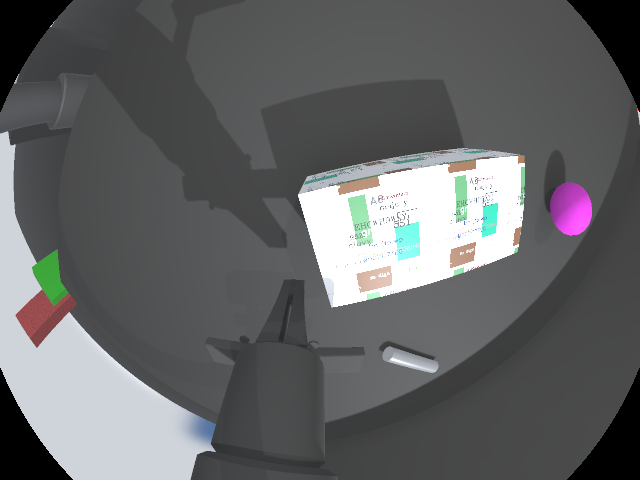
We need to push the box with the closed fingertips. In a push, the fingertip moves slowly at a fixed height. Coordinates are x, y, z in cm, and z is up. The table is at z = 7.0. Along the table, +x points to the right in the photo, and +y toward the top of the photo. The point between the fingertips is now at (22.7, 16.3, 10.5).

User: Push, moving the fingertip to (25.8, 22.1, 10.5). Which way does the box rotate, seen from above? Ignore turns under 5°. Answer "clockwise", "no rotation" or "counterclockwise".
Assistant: clockwise

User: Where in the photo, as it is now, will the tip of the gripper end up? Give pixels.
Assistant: (336, 215)

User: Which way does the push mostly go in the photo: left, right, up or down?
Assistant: up

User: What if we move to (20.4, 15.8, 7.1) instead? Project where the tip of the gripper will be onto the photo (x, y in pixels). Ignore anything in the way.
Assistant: (275, 269)

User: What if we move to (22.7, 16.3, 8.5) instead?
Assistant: (296, 272)

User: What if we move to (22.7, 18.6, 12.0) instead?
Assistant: (290, 272)

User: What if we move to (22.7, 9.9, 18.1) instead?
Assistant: (292, 410)

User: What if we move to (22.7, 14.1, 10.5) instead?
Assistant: (296, 306)
